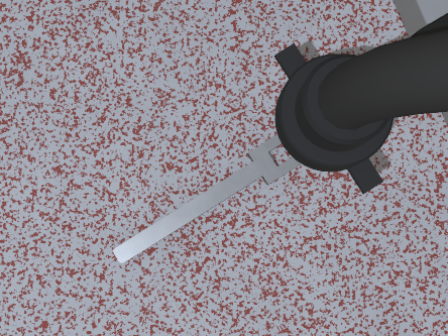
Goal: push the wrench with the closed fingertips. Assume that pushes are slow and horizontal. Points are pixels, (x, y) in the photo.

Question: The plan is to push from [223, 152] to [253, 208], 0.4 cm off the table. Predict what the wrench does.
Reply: It slides, and turns clockwise by about 25° (seen from above).
